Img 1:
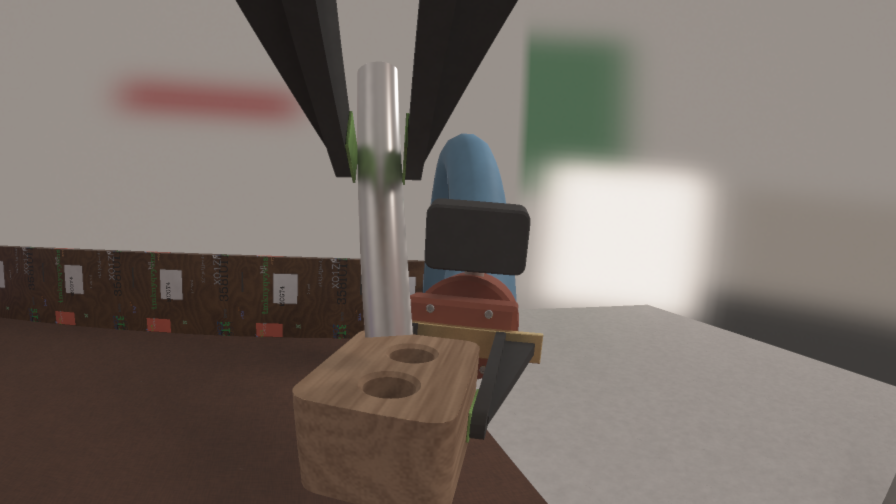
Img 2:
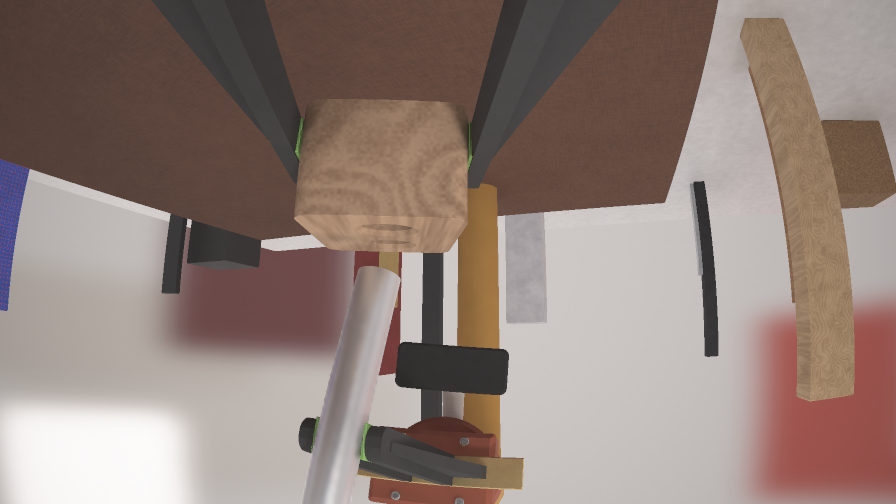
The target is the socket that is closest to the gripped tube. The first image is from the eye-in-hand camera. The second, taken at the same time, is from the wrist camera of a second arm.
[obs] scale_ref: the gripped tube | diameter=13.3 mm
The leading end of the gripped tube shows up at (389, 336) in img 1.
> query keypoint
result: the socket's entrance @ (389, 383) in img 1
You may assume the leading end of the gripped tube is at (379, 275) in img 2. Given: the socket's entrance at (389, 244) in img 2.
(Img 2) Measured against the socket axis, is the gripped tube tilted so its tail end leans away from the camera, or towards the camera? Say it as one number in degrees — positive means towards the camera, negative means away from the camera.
+17
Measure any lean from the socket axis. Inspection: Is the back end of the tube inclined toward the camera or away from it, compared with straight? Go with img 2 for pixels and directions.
The back end is inclined 17° toward the camera.
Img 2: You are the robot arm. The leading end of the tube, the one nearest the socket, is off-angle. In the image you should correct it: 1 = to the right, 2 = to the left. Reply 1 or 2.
2
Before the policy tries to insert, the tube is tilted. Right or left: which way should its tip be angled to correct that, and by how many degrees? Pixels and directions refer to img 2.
Left, 12 degrees
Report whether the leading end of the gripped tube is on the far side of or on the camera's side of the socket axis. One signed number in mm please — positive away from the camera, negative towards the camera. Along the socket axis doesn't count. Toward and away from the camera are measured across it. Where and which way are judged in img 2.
-7
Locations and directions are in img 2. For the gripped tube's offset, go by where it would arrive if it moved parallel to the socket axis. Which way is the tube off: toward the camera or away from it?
Toward the camera, 7 mm.
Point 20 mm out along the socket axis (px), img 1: (390, 312)
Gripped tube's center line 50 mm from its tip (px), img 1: (379, 165)
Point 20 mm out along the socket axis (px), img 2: (388, 306)
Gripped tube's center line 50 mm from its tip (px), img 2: (339, 439)
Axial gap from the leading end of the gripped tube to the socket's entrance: 11 mm
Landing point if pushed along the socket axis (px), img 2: (380, 240)
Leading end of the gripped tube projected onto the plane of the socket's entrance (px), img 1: (388, 371)
